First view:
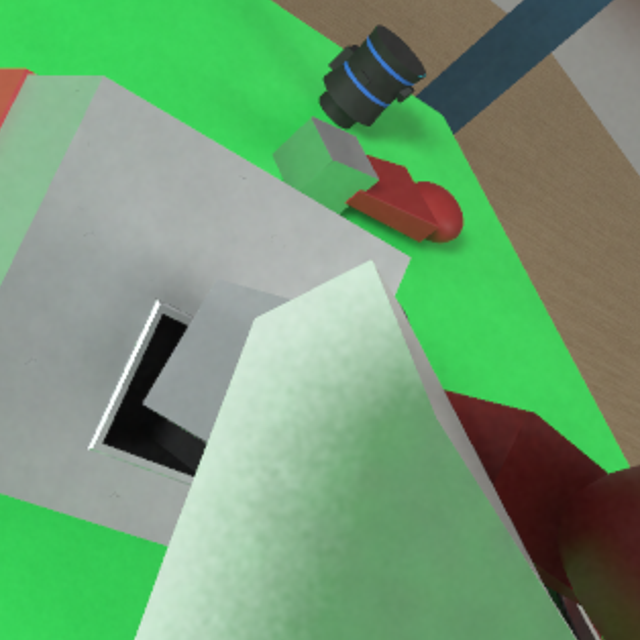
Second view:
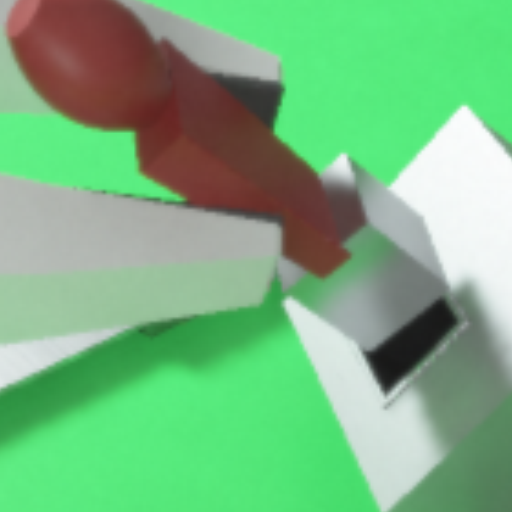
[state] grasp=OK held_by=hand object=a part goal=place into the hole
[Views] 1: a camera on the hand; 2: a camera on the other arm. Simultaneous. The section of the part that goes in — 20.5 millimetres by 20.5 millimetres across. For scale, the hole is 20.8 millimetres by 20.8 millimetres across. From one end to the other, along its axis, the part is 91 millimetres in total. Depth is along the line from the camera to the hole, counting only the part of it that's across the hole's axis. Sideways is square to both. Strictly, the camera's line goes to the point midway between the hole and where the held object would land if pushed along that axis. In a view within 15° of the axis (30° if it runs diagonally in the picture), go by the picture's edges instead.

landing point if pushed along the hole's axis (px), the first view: (201, 359)
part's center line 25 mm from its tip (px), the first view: (330, 419)
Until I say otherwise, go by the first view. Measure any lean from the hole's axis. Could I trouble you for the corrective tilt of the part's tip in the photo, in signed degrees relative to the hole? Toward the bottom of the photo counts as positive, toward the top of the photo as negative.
-2.5°
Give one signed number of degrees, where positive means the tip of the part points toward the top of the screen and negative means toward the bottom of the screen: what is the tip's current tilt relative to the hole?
-2.5
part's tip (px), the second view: (399, 285)
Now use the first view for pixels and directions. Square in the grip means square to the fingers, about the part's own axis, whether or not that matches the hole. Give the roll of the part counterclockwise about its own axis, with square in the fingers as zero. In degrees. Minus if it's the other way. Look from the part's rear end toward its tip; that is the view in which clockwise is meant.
15.8
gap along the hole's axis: 7.7 mm
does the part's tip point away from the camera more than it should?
yes
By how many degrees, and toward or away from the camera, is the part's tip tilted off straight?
1.7 degrees, away from the camera.
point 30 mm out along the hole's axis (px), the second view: (296, 260)
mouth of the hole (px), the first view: (186, 400)
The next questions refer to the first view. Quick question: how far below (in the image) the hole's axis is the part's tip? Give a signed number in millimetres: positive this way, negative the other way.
-6.5
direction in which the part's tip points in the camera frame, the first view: [-0.48, -0.04, 0.88]
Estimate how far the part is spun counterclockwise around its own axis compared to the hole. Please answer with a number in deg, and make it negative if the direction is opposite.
-8.8
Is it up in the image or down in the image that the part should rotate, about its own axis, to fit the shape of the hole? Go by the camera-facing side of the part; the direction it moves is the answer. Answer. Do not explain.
down
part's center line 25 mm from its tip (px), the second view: (312, 219)
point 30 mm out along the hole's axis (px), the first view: (300, 473)
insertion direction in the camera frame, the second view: [0.79, 0.42, 0.45]
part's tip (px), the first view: (227, 373)
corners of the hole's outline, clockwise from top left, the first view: (162, 313), (264, 360), (209, 483), (101, 443)
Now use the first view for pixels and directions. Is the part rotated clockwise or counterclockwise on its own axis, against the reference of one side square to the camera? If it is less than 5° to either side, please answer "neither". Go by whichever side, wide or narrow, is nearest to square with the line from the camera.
clockwise
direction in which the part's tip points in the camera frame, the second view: [0.76, 0.47, 0.45]
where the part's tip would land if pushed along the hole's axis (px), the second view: (424, 302)
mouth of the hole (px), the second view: (402, 327)
